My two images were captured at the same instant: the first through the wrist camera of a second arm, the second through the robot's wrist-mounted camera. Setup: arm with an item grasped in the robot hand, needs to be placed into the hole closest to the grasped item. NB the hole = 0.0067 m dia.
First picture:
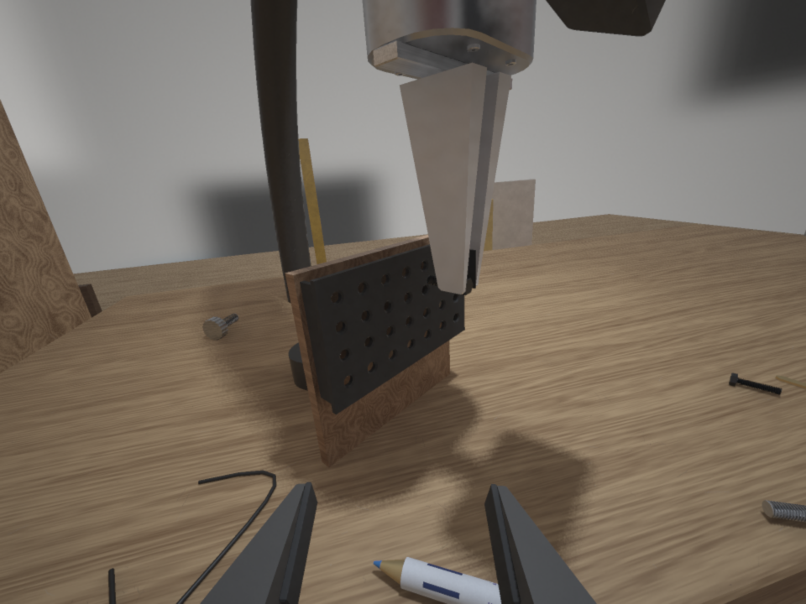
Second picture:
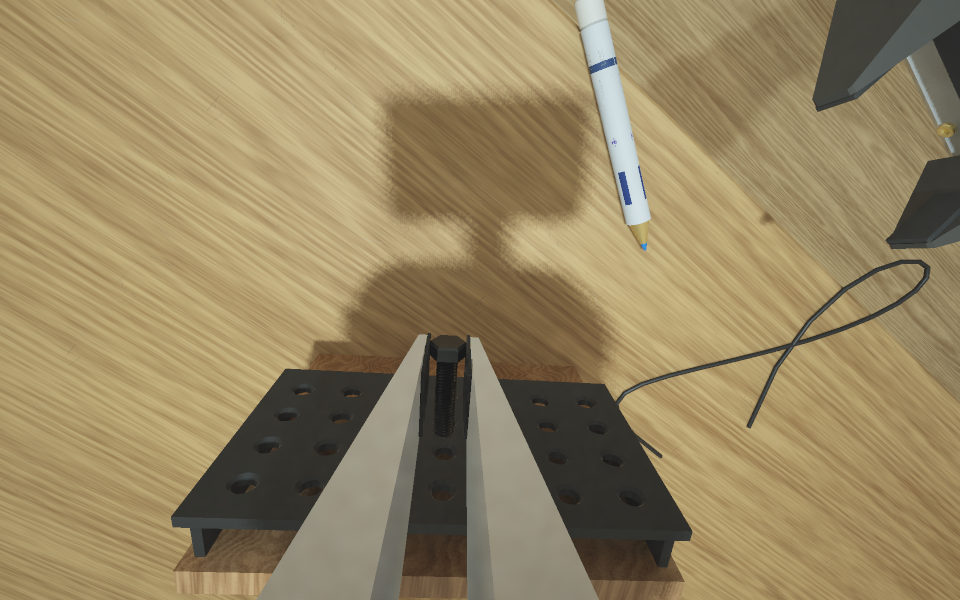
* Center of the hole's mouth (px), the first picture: [406, 272]
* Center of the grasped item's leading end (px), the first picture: [429, 279]
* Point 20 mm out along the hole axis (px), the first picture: [430, 276]
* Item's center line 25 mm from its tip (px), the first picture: [463, 285]
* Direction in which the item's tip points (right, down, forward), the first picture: [-0.74, -0.18, 0.64]
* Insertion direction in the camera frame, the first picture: [-0.74, -0.18, 0.64]
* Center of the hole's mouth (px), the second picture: [442, 489]
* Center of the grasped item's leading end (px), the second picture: [443, 432]
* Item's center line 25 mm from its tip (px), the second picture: [447, 354]
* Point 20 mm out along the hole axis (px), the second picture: [446, 432]
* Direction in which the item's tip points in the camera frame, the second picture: [-0.08, 0.94, 0.32]
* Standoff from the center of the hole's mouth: 18 mm
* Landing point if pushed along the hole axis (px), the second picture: [440, 483]
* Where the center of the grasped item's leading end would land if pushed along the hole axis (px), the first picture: [407, 275]

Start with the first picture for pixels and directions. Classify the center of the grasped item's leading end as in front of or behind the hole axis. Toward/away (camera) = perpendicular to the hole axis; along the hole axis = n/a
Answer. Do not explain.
Behind

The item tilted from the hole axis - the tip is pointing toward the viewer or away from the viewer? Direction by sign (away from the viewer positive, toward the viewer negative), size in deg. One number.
0
